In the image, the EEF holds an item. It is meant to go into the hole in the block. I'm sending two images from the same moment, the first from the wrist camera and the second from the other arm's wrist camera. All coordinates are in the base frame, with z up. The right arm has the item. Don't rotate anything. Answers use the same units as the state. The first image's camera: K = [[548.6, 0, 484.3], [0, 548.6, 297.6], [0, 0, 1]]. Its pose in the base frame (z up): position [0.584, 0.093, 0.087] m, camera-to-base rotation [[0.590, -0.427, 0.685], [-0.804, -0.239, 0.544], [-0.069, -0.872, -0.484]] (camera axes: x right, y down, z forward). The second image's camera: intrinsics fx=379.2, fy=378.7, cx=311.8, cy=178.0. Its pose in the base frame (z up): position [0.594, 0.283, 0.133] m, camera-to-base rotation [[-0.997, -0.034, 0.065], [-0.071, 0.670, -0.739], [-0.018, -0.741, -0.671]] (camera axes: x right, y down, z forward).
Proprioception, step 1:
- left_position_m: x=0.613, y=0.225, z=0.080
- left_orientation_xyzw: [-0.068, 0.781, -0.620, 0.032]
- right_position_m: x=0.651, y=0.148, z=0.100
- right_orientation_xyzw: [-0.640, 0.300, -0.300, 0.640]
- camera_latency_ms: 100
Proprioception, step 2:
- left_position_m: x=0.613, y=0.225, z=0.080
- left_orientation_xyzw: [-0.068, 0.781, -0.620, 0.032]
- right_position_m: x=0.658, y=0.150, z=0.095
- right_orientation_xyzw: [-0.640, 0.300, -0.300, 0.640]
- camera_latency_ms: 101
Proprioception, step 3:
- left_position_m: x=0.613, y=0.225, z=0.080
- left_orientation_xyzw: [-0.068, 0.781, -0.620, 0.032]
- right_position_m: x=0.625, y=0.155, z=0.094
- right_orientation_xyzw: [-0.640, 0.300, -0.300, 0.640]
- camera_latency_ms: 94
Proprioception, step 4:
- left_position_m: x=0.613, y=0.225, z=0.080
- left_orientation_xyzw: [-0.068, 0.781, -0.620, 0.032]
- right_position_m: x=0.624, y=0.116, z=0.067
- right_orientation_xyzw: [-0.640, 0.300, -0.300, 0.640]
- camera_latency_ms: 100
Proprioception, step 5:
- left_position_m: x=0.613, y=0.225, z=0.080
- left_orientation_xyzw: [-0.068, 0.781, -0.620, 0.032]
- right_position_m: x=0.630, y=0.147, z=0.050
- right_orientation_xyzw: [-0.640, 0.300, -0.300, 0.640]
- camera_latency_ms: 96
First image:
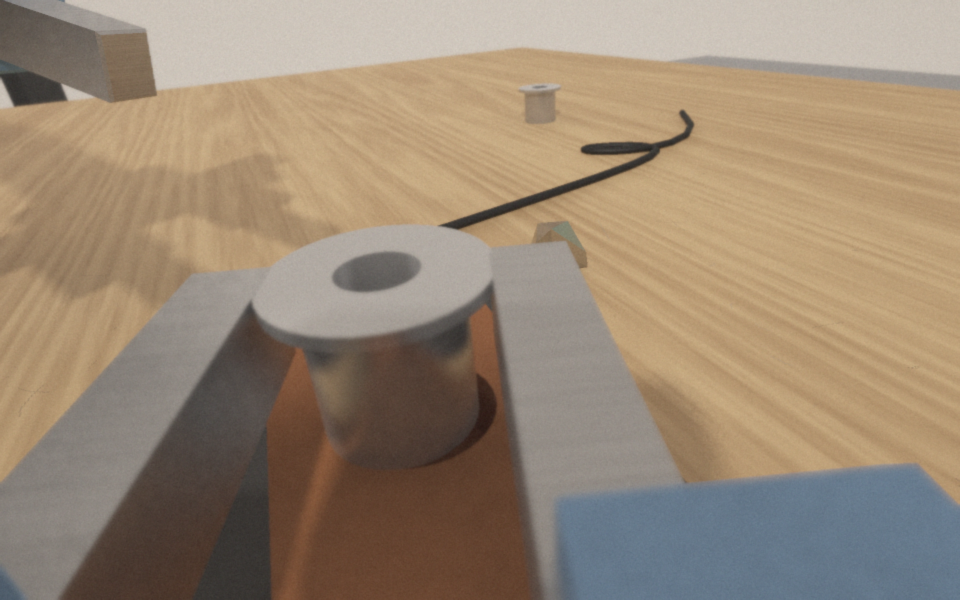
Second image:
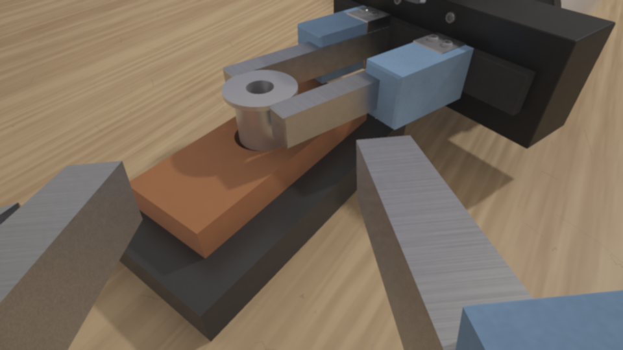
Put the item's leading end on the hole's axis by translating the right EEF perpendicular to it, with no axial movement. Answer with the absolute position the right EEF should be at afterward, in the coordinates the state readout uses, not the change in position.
x=0.632, y=0.146, z=0.050
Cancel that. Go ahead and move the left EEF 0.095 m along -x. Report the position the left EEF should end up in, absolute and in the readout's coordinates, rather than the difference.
x=0.518, y=0.225, z=0.080
